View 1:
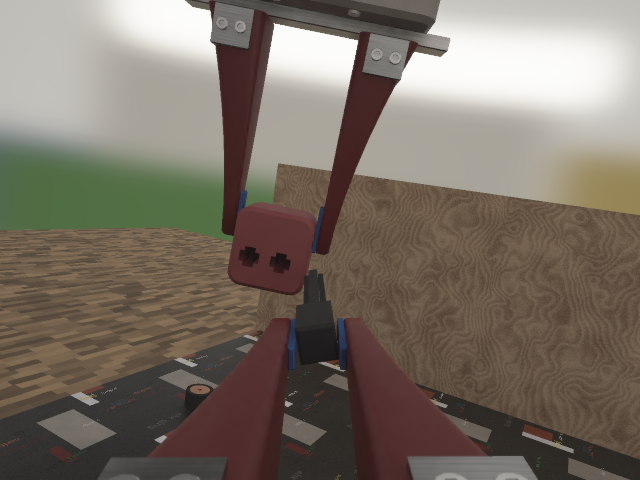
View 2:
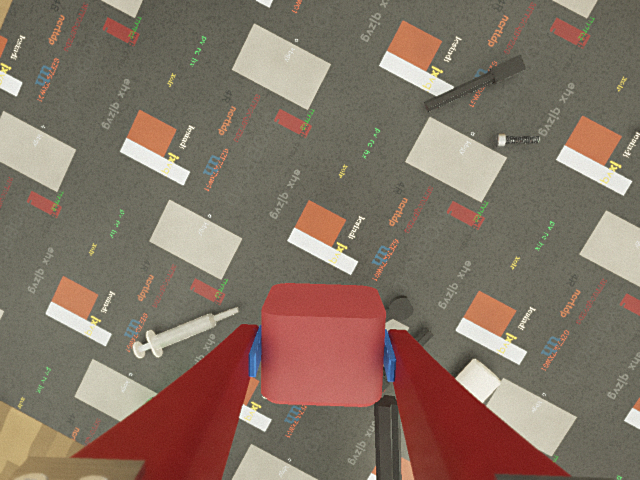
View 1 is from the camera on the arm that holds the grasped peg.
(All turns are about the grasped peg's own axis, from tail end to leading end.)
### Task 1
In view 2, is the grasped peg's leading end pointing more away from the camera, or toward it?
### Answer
toward
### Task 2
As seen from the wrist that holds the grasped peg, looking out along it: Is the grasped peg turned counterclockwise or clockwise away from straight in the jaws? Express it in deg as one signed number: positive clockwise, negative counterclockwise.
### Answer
-8
